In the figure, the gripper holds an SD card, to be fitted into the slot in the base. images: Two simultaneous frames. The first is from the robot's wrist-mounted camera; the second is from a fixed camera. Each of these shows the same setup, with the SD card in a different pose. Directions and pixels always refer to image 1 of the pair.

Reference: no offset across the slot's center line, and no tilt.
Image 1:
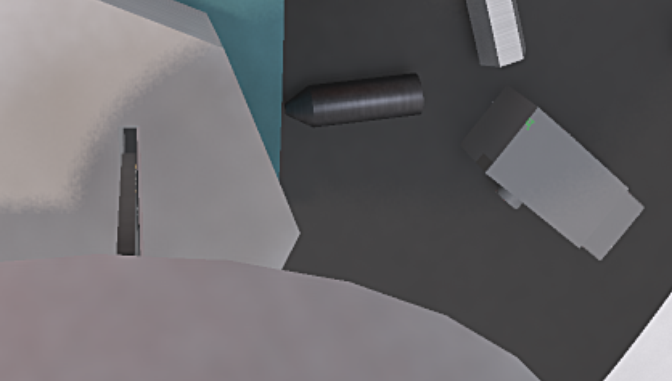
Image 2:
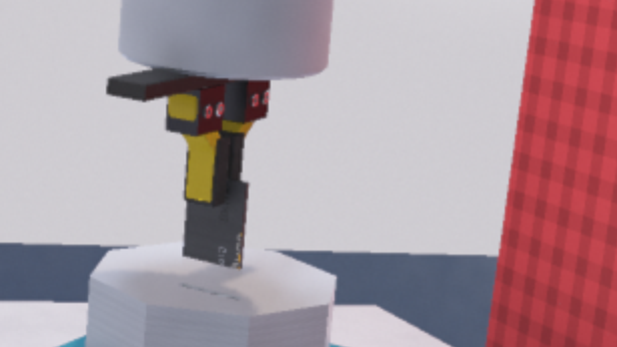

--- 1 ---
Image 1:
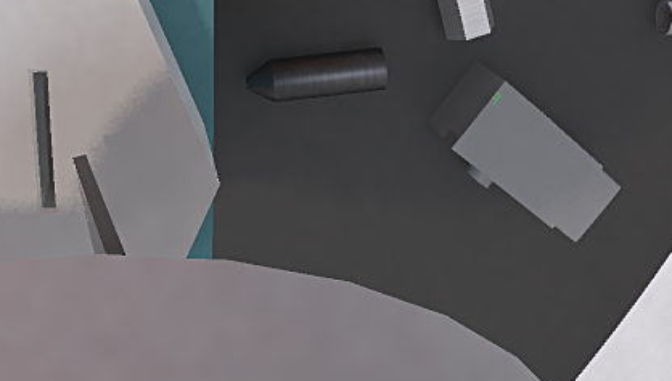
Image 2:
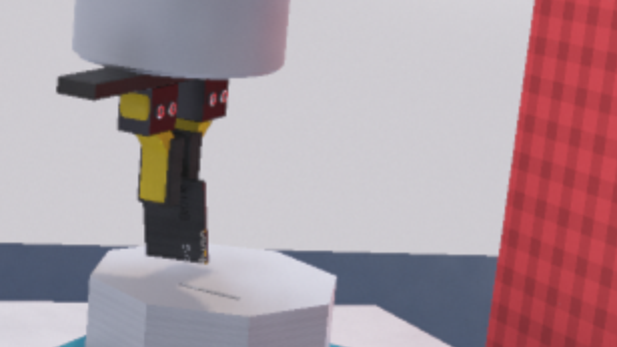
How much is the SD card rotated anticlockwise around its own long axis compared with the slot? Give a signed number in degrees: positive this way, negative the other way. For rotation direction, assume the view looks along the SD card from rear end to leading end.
9

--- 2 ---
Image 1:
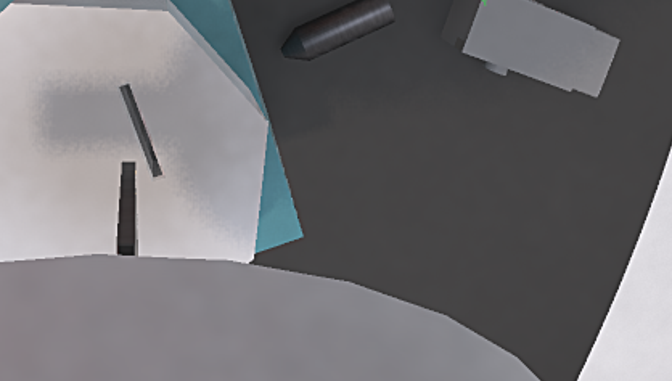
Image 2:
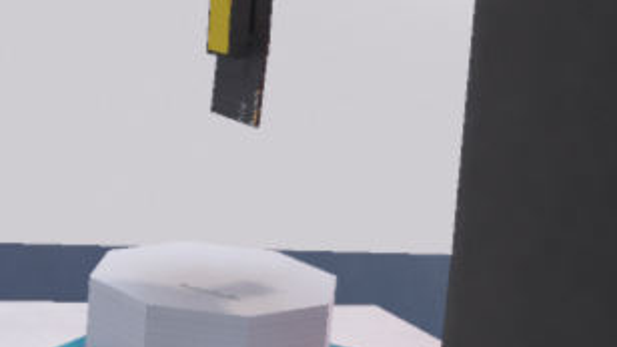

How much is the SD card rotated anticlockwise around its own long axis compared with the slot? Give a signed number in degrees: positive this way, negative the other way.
-18

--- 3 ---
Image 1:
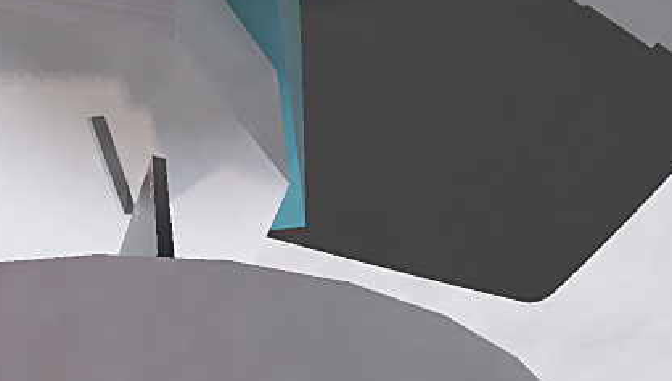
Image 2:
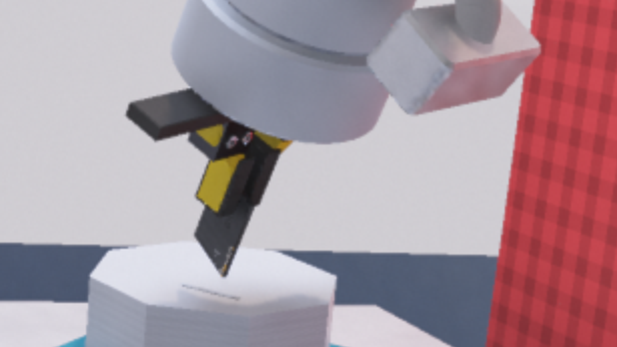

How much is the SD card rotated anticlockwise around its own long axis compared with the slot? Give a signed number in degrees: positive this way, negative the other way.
-29
